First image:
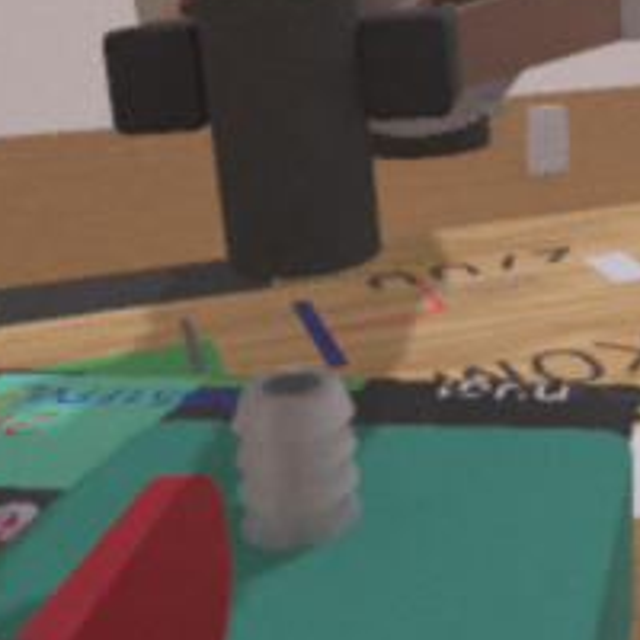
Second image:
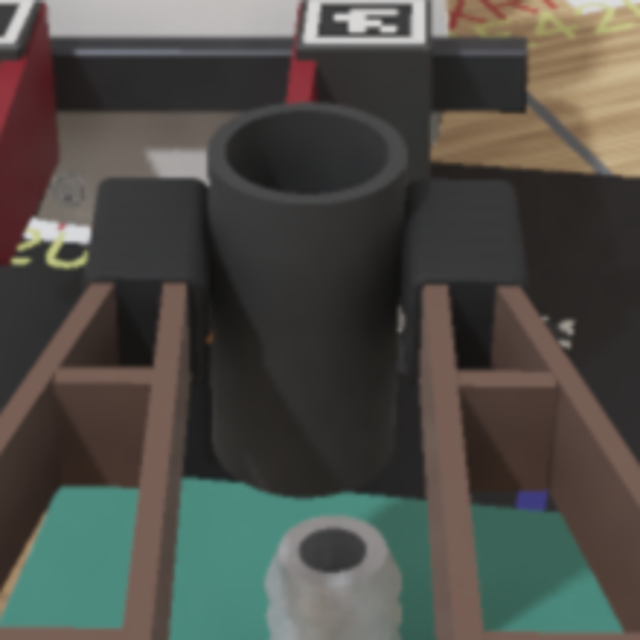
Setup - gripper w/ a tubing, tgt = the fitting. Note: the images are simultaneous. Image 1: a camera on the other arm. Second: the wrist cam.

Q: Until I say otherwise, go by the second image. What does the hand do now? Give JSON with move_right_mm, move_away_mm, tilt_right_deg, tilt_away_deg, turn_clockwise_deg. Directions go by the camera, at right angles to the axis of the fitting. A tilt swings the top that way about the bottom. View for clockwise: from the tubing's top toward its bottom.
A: {"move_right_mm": 2.5, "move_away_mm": 1.4, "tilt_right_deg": -2, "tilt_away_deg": 1, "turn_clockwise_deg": 0}
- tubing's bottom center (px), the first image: (306, 259)
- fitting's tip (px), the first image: (291, 383)
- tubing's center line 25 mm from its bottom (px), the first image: (282, 41)
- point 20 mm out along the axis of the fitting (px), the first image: (278, 217)
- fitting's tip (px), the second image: (332, 550)
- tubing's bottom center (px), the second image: (303, 441)
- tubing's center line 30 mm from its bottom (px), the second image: (306, 166)
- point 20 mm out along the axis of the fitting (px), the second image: (328, 385)
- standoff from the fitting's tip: 14.6 mm
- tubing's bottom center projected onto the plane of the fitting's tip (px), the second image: (307, 560)
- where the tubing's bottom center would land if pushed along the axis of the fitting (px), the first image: (315, 377)

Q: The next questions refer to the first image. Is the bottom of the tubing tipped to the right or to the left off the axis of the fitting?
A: right

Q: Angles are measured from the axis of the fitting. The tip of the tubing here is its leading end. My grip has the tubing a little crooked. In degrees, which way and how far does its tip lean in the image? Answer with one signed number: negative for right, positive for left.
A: -2°
